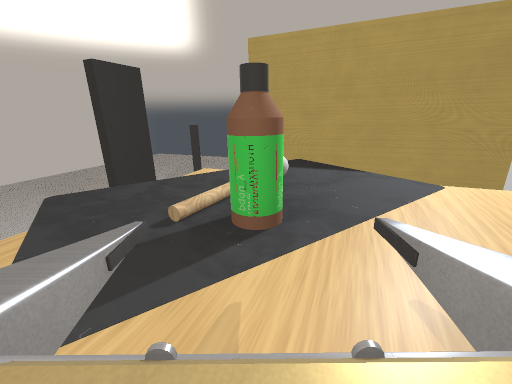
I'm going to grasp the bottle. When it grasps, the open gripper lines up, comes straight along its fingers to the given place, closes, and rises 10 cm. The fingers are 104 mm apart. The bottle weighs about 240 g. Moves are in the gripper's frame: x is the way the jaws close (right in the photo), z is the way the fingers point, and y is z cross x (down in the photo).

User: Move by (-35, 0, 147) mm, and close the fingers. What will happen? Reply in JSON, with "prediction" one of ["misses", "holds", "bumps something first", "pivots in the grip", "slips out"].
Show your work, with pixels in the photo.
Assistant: Open fingertips: (174, 164) and (275, 162)
Their height above the table: 66 mm
Way in: a finger hits the bottle at (276, 167).
Answer: {"prediction": "bumps something first"}

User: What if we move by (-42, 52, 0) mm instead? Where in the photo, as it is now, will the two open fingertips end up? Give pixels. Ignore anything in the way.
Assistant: (83, 317) and (280, 315)

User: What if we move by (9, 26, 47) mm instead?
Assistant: (197, 230) and (351, 227)
